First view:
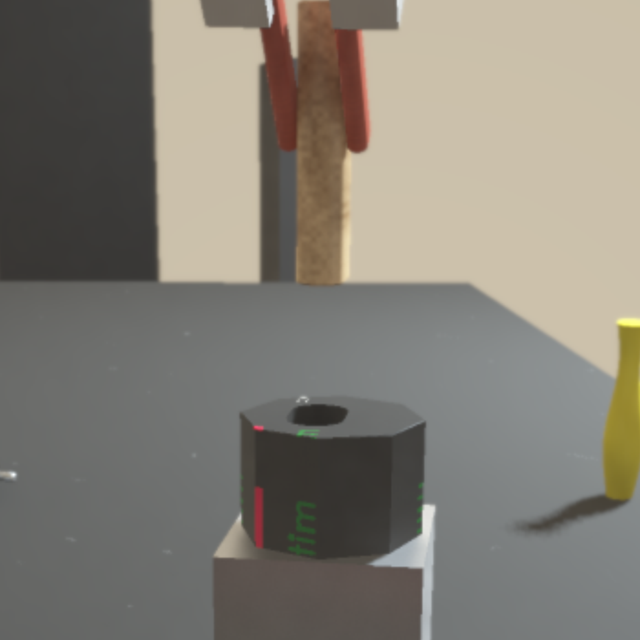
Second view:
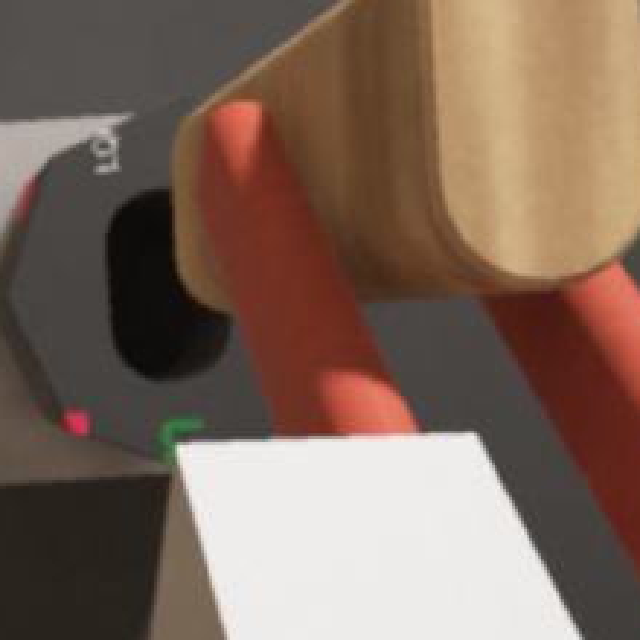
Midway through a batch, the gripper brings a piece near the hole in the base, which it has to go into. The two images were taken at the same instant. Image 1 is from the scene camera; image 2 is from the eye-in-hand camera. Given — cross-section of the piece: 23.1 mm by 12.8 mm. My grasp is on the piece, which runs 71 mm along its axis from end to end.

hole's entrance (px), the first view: (317, 414)
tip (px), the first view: (323, 280)
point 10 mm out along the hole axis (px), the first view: (317, 379)
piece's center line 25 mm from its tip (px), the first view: (324, 187)
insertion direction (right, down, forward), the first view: [-0.02, 0.95, 0.30]
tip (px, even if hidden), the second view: (232, 206)
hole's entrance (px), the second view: (167, 285)
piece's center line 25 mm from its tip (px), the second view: (300, 180)
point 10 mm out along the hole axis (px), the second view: (183, 282)
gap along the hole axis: 36 mm
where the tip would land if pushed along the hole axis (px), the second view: (165, 232)
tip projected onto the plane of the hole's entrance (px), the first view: (322, 409)

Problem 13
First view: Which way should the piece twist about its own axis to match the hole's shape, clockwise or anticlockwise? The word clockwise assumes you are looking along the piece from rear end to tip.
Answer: anticlockwise

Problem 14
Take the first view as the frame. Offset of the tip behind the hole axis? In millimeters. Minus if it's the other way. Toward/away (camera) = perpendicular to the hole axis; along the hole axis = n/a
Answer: 7

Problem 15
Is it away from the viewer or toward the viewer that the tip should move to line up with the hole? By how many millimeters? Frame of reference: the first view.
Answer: toward, 7 mm

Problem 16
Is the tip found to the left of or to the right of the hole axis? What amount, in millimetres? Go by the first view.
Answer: right, 1 mm

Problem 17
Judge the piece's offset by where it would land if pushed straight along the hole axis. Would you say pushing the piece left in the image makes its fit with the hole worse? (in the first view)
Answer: No

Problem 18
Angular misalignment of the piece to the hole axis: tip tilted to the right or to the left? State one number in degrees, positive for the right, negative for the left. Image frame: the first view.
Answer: 0.0
